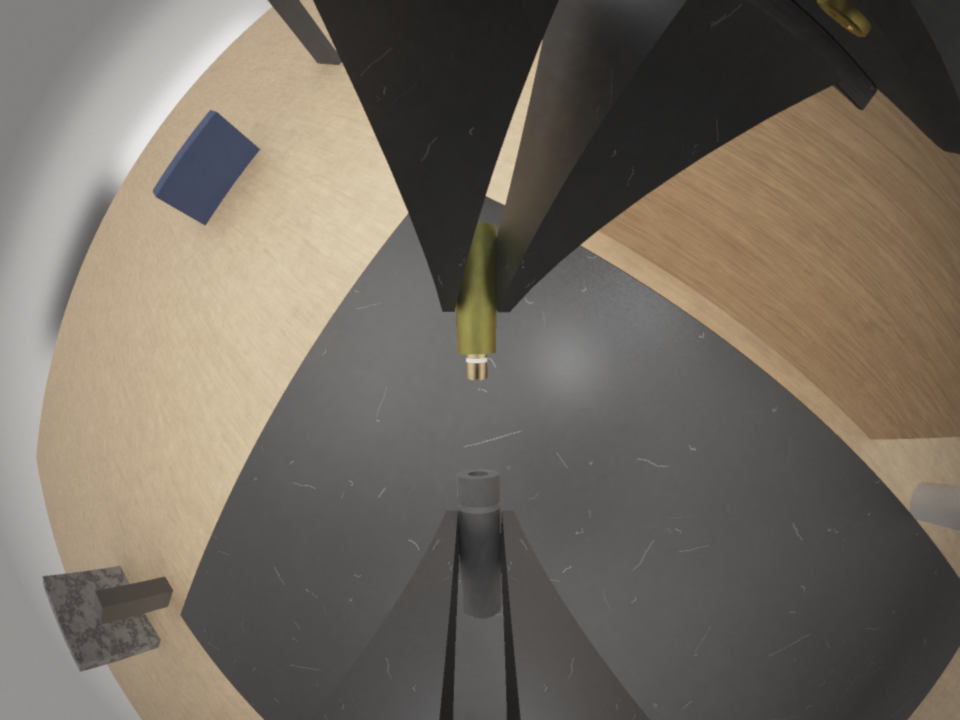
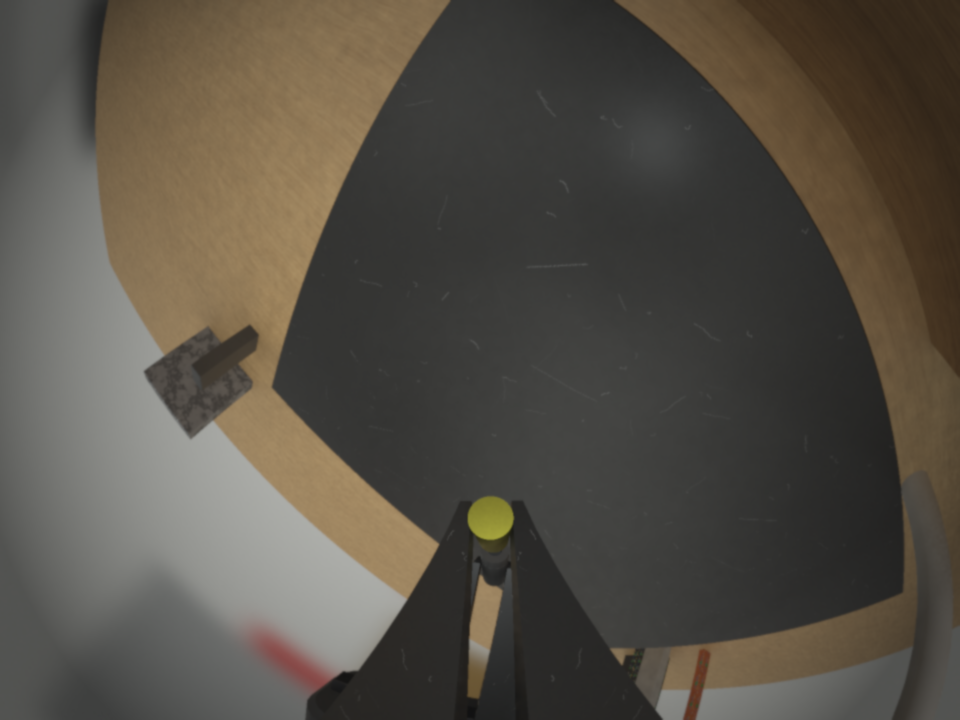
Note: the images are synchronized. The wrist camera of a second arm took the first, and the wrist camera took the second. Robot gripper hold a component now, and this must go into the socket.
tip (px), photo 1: [477, 378]
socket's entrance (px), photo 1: [478, 473]
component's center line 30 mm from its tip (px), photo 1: [474, 234]
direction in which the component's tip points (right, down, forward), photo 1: [0.02, 0.99, 0.12]
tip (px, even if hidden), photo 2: [494, 541]
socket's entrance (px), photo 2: [495, 549]
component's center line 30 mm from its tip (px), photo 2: [490, 519]
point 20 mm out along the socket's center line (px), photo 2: [495, 528]
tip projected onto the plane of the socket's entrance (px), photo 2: [493, 562]
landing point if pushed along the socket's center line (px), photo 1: [479, 478]
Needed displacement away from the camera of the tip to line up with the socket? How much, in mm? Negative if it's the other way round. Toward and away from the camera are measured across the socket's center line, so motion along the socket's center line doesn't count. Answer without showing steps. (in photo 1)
+4.5
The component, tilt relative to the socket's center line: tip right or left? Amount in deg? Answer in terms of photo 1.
0°
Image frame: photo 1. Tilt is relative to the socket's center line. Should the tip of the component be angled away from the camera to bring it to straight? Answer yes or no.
no
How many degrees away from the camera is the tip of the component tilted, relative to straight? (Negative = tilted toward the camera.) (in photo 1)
11°
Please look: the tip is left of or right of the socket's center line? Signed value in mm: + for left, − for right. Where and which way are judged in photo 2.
+0.3
